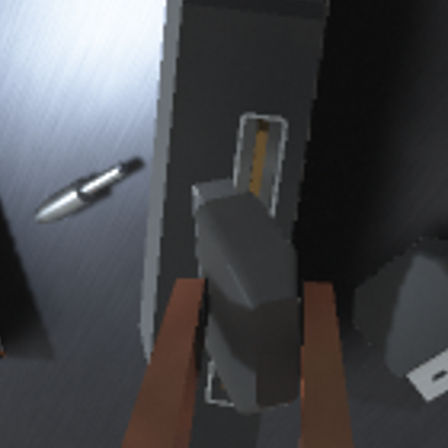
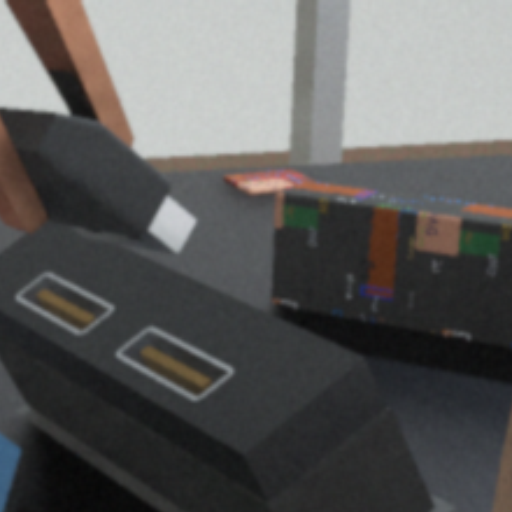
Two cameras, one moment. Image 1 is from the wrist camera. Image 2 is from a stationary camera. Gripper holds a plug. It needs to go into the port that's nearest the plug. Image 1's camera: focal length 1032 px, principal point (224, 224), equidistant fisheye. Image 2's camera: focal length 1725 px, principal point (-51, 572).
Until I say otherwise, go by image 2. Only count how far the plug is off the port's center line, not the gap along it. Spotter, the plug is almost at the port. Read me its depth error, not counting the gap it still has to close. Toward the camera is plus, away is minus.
-2.4 mm
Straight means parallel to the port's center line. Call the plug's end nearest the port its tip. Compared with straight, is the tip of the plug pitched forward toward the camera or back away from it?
The tip is pitched back away from the camera.
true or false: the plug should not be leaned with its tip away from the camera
true
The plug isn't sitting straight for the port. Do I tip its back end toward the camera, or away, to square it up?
Away
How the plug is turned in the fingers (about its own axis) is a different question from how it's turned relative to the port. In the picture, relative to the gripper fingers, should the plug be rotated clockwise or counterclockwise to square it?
It should be rotated clockwise.
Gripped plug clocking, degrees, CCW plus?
+2.7°
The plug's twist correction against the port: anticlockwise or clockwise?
The twist correction is clockwise.
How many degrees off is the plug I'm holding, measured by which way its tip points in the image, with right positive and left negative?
19.4°
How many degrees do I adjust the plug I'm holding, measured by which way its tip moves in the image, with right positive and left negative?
-19.4°
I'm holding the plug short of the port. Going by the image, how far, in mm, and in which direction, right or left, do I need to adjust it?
5.9 mm, left
